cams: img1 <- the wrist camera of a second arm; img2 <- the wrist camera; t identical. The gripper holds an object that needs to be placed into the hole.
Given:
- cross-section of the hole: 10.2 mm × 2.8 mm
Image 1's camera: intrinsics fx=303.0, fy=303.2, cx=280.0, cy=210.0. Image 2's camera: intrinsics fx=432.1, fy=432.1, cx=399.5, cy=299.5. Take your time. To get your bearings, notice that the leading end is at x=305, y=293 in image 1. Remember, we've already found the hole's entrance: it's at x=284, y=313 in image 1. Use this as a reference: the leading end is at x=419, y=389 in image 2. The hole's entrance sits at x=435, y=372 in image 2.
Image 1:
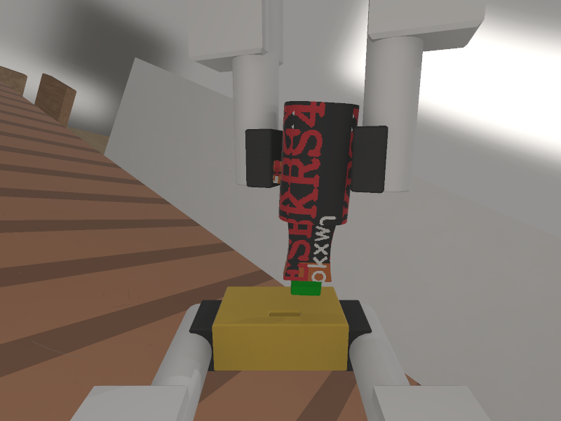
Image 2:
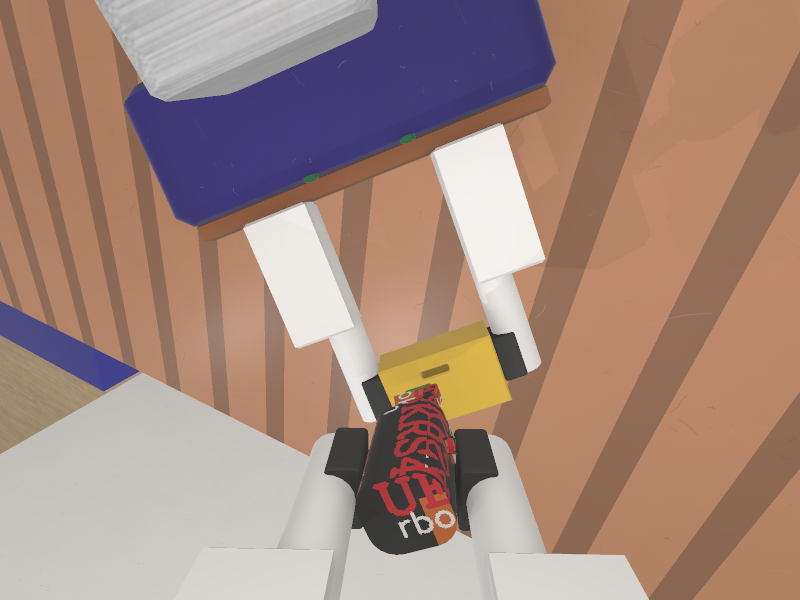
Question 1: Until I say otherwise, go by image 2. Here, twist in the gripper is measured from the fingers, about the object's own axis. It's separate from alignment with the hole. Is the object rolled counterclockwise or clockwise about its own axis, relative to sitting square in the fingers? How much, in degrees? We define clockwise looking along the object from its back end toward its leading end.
counterclockwise, 21°

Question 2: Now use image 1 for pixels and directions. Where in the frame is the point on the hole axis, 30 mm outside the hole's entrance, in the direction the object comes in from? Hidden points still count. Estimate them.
x=285, y=224

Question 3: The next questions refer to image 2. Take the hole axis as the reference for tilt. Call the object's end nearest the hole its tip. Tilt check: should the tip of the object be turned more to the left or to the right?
left

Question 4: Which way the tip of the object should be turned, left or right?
It should be turned to the left.

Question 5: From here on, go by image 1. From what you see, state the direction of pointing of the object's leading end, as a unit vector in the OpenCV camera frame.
[-0.05, 0.97, 0.24]

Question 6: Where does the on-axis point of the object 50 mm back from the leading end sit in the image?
x=317, y=137

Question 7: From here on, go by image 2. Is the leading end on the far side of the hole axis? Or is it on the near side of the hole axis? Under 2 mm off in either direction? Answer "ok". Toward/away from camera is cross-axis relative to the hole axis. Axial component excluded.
far side

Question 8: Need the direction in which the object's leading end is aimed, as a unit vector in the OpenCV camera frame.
[0.09, -0.26, 0.96]

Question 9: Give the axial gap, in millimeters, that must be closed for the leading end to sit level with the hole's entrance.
6.3 mm

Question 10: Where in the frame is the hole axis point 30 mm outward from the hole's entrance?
x=440, y=418

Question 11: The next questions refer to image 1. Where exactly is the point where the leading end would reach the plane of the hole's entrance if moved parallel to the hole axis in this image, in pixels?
x=305, y=311

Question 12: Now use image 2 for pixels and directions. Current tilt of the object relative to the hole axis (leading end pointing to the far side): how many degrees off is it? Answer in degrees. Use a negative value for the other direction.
2

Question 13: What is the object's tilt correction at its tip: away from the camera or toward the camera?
The tip needs 2° toward the camera.

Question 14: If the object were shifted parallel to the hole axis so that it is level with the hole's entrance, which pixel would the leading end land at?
x=418, y=381

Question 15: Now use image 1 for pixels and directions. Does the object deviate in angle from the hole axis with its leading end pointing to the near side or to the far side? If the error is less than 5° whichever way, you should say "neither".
neither

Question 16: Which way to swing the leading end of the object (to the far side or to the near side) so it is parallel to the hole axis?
near side
